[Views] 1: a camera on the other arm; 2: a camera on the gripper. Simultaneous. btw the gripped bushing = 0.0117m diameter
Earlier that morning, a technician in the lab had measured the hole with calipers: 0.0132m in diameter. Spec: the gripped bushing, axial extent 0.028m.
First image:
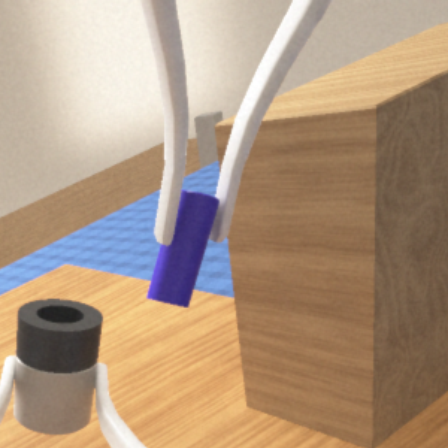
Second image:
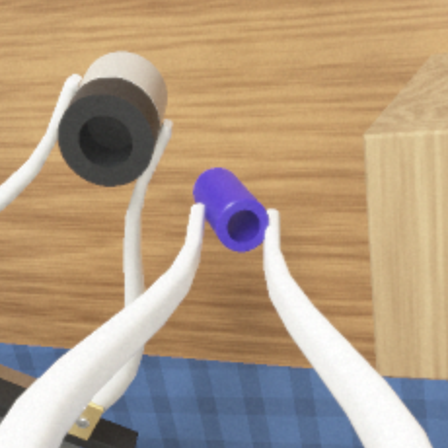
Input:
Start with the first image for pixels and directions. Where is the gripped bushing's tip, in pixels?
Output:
[167, 302]

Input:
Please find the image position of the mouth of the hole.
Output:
[60, 314]

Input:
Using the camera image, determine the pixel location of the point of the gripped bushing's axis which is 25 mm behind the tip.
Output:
[194, 207]

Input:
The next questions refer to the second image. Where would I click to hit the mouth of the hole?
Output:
[105, 142]

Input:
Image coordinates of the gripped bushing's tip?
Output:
[216, 191]

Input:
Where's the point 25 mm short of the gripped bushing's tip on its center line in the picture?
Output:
[240, 222]

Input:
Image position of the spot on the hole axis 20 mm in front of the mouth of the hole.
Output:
[90, 178]

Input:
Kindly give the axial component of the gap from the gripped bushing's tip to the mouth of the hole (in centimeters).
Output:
0.44 cm

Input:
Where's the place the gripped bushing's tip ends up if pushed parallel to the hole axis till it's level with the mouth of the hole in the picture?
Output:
[217, 183]

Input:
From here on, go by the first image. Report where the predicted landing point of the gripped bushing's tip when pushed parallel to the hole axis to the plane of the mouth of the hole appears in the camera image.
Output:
[164, 318]

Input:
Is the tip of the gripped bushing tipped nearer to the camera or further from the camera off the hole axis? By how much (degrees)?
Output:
nearer, 17.0°

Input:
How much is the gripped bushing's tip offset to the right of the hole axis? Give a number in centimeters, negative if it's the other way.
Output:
2.85

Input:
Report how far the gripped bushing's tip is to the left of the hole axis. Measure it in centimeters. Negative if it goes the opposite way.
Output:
-2.85

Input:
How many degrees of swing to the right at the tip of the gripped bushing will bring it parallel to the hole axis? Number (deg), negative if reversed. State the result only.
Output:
7.1

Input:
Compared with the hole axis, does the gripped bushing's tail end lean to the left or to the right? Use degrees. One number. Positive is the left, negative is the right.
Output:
-7.1

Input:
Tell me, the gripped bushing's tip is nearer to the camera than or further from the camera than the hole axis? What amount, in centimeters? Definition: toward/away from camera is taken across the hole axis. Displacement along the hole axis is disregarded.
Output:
further, 0.55 cm

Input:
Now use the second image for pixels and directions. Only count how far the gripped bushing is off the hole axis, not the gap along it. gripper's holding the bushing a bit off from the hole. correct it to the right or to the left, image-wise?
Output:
to the left

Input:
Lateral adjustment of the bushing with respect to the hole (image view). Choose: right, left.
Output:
Left
